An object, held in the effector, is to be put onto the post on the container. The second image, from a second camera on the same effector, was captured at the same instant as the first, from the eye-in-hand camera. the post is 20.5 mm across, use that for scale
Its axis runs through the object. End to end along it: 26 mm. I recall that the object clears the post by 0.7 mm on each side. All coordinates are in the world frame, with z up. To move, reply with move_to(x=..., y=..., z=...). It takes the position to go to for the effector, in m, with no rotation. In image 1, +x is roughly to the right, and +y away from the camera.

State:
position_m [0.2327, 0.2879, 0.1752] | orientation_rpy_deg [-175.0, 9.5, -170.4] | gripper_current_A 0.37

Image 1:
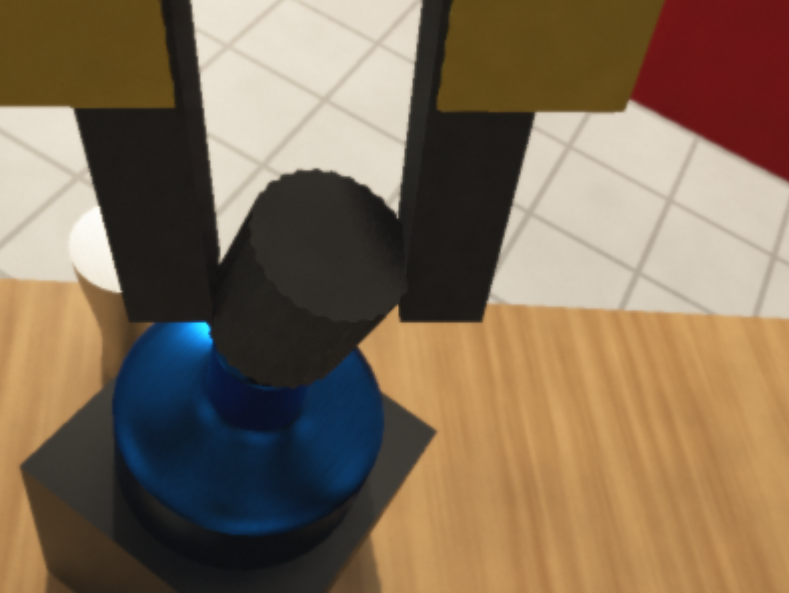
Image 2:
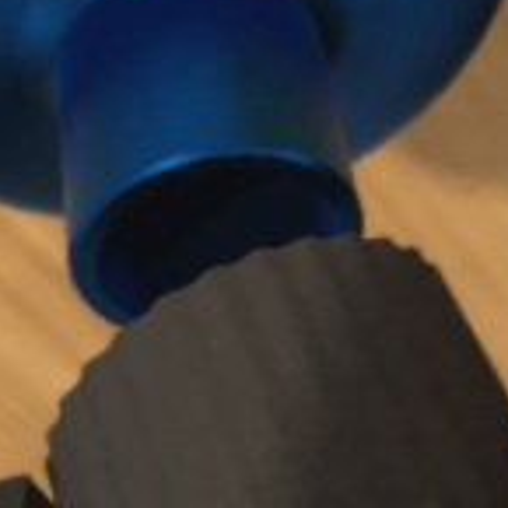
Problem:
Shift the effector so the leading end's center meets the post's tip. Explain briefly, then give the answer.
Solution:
Now at [0.2327, 0.2879, 0.1752]
Move by [-0.0008, 0.0008, -0.0095]
x: 0.2327 - 0.0008 = 0.2319
y: 0.2879 + 0.0008 = 0.2887
z: 0.1752 - 0.0095 = 0.1657
Final answer: move_to(x=0.2319, y=0.2887, z=0.1657)

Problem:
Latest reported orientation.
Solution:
[-175.0, 9.5, -170.4]
